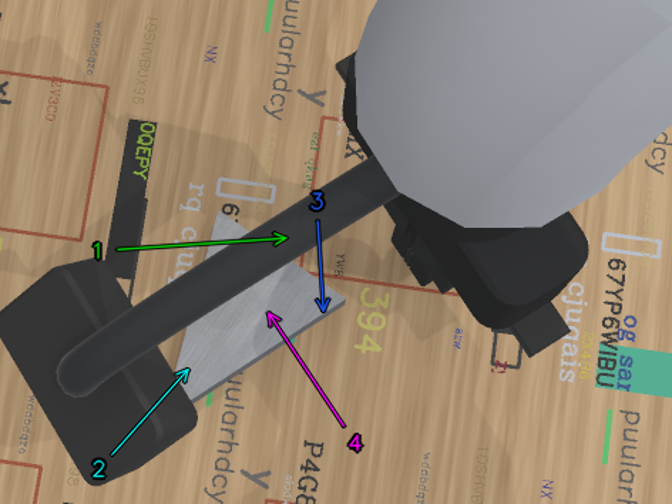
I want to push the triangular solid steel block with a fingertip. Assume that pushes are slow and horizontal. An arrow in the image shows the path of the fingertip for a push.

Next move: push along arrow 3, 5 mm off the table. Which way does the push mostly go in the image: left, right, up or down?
down

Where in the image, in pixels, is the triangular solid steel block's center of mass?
(243, 311)

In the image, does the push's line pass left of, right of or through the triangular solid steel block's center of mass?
Right of it

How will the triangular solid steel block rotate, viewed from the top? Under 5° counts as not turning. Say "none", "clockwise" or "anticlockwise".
clockwise
